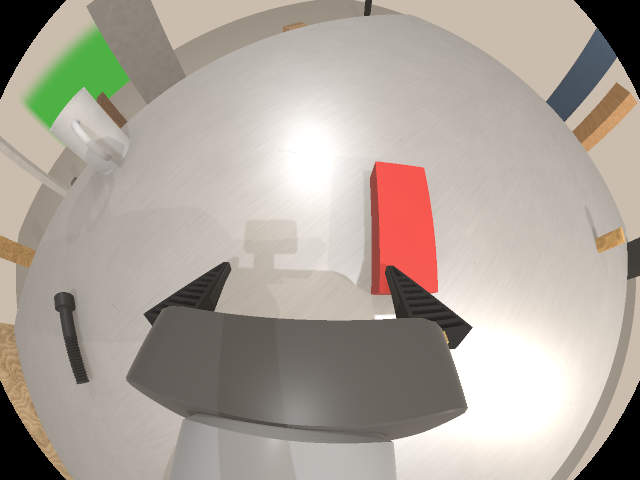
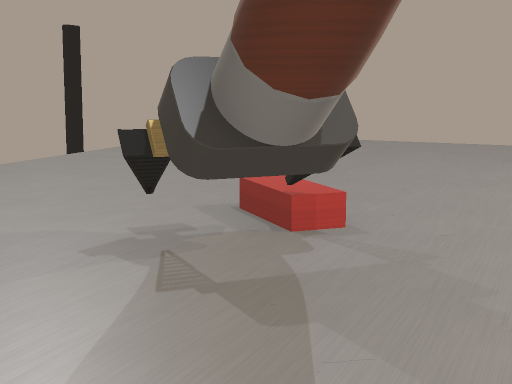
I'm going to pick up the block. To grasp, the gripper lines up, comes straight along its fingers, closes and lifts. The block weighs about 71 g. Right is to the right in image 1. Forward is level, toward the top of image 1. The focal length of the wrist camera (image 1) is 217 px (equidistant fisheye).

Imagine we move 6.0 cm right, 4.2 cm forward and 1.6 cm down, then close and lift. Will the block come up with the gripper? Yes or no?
Yes

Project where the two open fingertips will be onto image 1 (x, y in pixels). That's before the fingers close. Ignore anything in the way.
(333, 208) and (448, 213)

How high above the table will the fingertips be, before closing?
1.3 cm

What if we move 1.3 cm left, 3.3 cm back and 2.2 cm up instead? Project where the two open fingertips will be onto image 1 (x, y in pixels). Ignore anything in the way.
(187, 323) and (373, 337)

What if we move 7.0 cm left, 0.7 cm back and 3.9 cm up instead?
(103, 258) and (228, 271)
